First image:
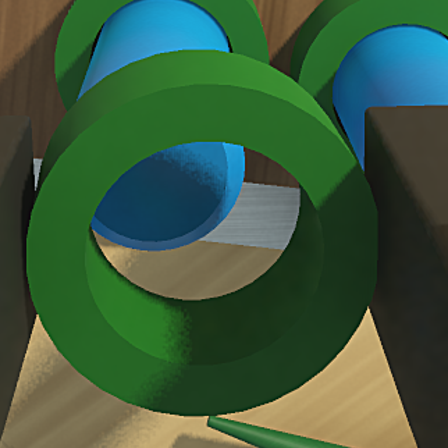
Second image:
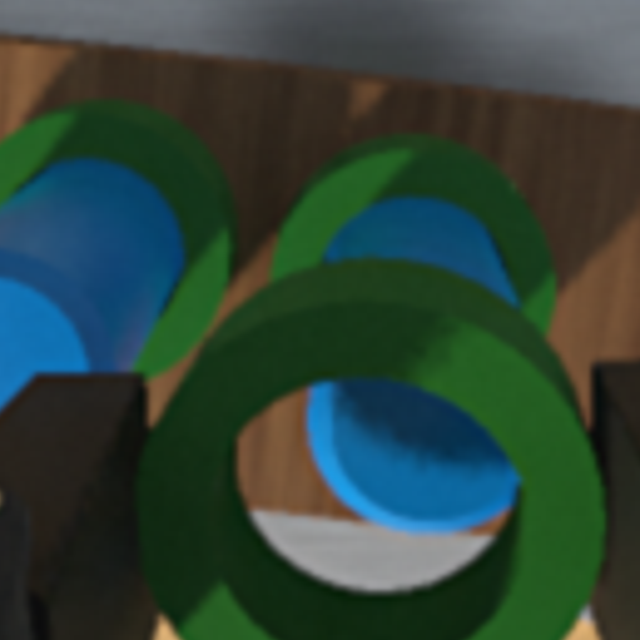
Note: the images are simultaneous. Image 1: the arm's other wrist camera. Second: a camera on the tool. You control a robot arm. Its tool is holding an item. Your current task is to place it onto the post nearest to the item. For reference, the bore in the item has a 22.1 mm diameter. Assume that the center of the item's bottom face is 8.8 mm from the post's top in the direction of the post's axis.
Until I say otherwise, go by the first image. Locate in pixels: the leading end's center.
(194, 201)
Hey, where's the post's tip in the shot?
(151, 170)
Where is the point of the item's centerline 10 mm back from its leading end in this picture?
(202, 239)
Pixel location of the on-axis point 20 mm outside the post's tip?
(145, 242)
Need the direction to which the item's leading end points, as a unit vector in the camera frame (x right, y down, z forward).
[-0.06, -0.22, 0.97]
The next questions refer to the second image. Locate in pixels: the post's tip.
(433, 428)
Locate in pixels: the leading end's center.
(377, 461)
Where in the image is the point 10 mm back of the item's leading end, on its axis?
(370, 509)
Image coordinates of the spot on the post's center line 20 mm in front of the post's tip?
(446, 519)
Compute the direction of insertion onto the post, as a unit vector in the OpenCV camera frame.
[0.00, -0.22, 0.98]
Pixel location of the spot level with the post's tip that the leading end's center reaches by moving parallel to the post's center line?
(376, 425)
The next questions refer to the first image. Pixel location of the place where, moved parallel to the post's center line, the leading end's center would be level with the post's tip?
(194, 173)
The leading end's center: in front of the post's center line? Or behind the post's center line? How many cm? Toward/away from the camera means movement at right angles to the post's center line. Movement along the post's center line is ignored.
0.01 cm behind
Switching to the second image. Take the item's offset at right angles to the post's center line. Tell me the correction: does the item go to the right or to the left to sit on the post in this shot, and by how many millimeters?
To the right, 4.7 millimeters
